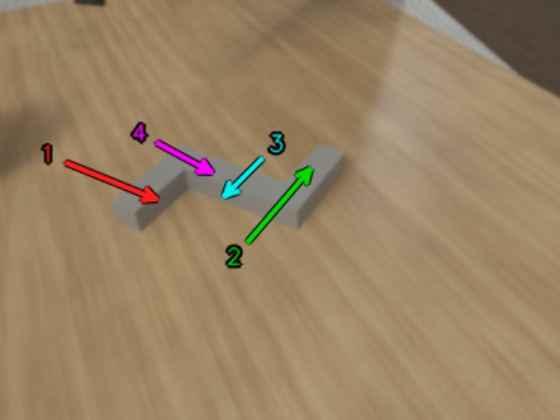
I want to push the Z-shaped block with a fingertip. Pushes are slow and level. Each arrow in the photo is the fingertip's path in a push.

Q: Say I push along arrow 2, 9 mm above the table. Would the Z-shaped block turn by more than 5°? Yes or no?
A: Yes
